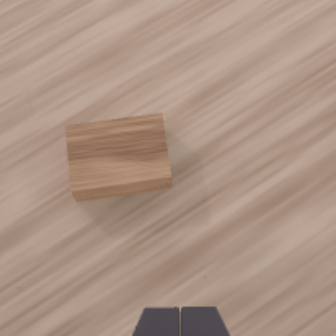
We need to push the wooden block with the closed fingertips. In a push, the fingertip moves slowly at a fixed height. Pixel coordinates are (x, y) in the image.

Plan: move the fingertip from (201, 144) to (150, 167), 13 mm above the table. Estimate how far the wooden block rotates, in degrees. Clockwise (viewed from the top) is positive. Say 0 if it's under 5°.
14
